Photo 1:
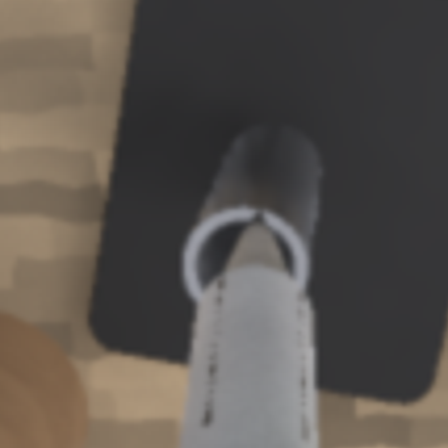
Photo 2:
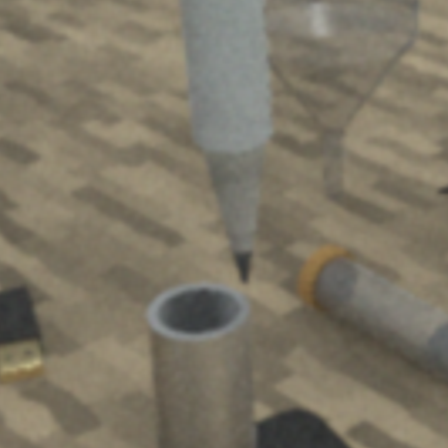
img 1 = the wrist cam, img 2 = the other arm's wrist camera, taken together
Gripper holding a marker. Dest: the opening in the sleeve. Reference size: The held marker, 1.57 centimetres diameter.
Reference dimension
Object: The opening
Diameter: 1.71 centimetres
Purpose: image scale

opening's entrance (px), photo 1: x=245, y=267
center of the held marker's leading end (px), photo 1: x=258, y=216
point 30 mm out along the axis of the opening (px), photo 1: x=226, y=335
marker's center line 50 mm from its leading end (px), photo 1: x=252, y=362
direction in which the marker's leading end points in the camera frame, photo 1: [-0.07, -0.35, 0.93]
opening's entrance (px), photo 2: x=198, y=310
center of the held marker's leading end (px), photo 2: x=244, y=281
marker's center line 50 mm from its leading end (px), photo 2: x=227, y=74
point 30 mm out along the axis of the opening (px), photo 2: x=190, y=182
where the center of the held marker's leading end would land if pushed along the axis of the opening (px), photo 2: x=245, y=296
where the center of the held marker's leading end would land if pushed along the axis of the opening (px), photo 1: x=260, y=209

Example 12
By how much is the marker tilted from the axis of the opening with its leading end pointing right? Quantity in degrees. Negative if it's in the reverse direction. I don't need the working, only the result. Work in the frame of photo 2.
2

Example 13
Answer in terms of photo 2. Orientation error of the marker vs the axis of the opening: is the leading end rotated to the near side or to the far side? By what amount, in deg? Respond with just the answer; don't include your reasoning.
far side, 6°

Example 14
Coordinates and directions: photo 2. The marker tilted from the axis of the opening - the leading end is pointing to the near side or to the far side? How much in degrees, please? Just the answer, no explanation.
far side, 6°

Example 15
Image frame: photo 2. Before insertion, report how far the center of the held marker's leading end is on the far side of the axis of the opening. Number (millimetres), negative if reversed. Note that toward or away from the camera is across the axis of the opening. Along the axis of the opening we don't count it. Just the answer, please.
4.0

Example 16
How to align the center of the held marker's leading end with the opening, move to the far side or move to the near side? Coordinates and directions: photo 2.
near side
